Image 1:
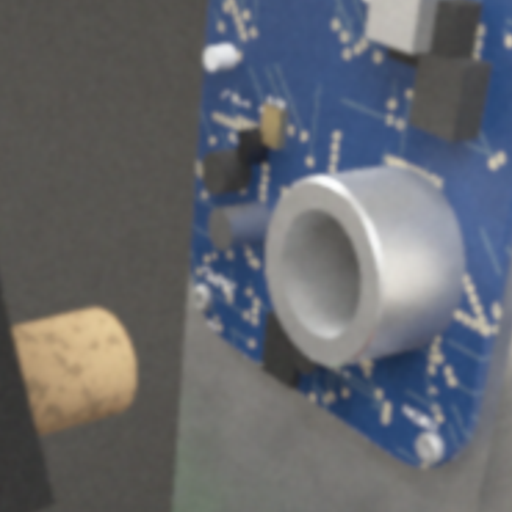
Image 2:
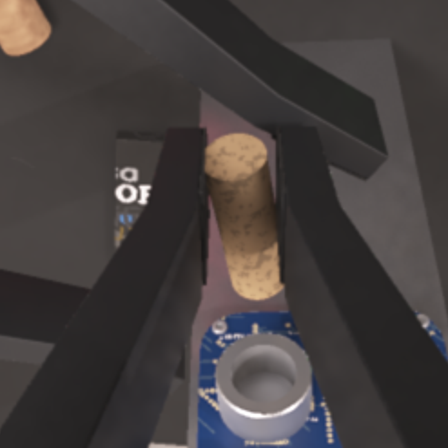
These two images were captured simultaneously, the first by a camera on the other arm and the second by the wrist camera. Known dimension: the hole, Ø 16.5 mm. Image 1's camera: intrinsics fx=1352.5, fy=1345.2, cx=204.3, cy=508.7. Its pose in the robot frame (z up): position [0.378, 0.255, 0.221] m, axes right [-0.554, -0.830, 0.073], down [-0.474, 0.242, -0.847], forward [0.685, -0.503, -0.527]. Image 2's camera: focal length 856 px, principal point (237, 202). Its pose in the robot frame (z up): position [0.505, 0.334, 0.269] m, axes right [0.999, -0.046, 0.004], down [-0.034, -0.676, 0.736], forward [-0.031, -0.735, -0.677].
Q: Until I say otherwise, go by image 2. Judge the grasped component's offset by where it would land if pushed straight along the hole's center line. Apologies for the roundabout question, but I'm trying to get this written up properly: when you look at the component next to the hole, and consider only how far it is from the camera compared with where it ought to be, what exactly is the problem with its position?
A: It's too far from the camera
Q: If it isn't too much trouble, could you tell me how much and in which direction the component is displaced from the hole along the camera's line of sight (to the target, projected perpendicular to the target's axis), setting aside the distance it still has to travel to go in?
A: 5.9 mm away from the camera
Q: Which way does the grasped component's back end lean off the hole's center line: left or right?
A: left
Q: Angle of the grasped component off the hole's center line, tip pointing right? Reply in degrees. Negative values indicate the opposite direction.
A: +6
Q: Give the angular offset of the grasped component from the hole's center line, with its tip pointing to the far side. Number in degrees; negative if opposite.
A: +1
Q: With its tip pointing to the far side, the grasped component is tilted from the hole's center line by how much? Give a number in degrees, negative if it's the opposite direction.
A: +1
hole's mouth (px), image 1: (319, 273)
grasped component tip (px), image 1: (103, 361)
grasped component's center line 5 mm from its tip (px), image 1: (69, 370)
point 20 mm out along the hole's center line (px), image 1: (189, 299)
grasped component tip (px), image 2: (259, 276)
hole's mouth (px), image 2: (263, 372)
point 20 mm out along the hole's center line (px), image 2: (261, 327)
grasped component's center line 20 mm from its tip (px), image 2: (247, 220)
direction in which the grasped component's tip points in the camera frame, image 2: [0.14, 0.66, 0.74]
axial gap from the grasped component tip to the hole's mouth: 31.8 mm
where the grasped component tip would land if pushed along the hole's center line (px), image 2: (262, 352)
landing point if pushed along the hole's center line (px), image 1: (314, 316)
